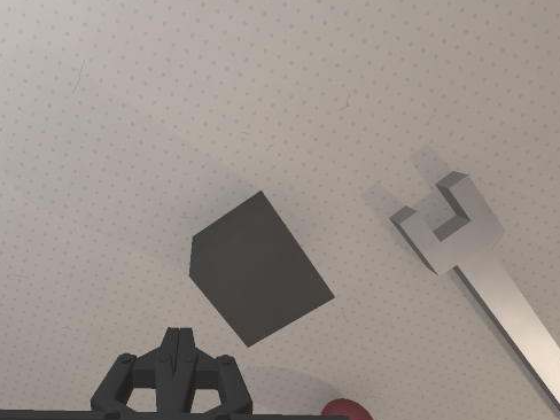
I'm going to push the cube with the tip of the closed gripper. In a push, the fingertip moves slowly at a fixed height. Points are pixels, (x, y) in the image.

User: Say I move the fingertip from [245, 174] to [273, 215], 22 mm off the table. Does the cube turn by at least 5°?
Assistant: Yes
